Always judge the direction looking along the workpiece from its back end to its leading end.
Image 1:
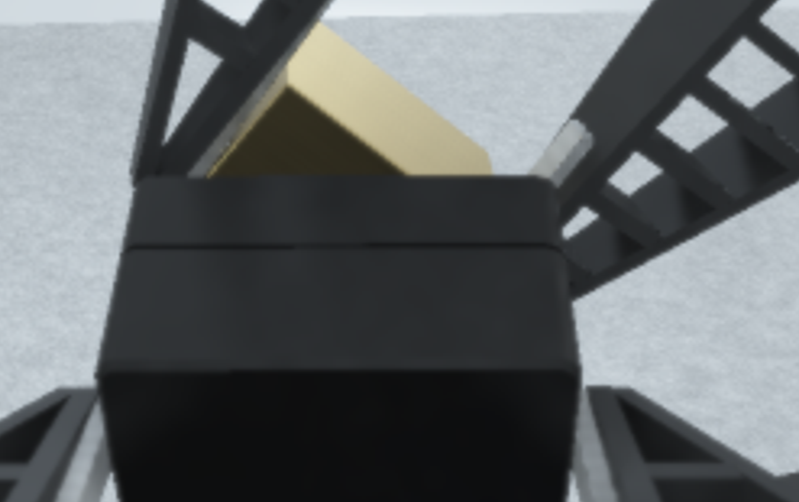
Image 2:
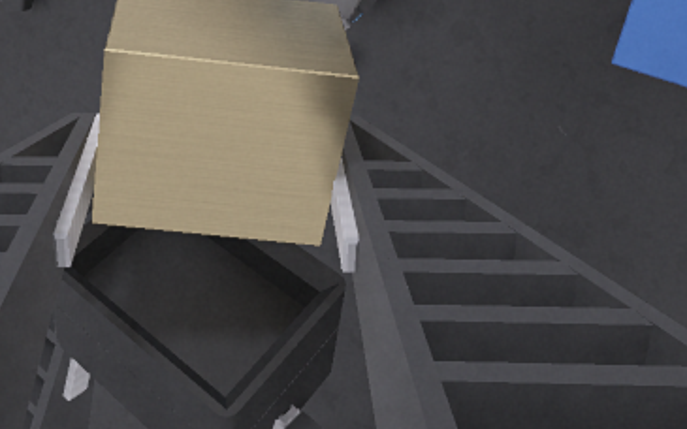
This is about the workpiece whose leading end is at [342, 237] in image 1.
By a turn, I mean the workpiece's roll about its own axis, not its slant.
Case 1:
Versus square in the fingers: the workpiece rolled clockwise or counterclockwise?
Counterclockwise
